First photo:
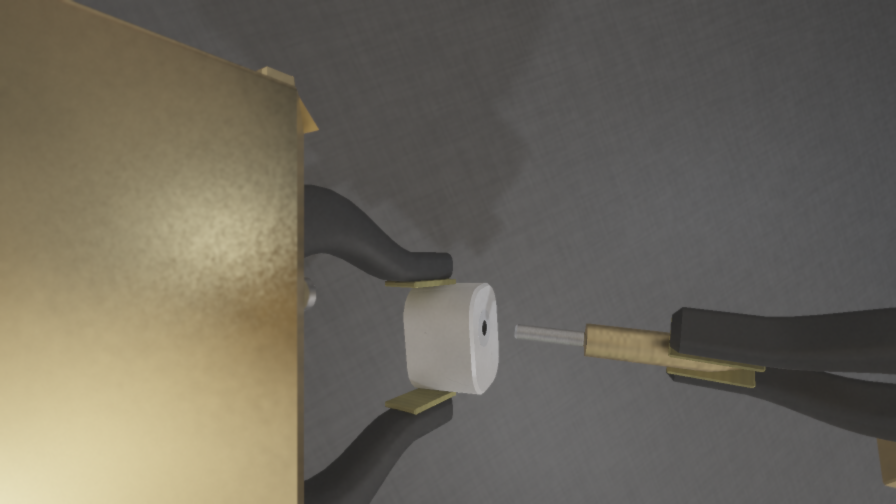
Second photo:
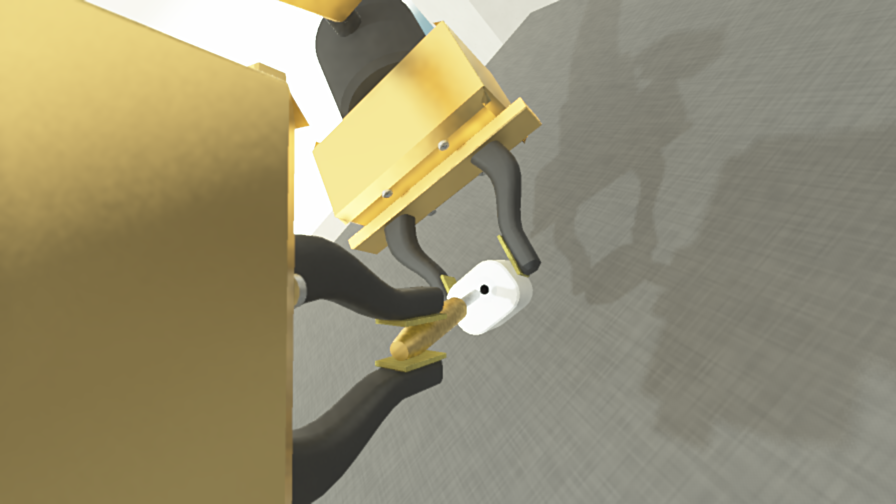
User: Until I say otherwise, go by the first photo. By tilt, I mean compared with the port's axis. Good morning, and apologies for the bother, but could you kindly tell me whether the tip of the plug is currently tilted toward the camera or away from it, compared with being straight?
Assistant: Toward
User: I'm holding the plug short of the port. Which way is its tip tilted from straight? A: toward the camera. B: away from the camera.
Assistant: A
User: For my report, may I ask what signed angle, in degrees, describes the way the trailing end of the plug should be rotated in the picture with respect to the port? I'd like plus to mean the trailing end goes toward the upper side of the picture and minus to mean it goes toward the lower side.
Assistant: +4°
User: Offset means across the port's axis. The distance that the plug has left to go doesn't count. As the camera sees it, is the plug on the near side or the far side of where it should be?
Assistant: the far side
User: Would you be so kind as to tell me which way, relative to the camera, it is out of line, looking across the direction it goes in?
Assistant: Away from the camera
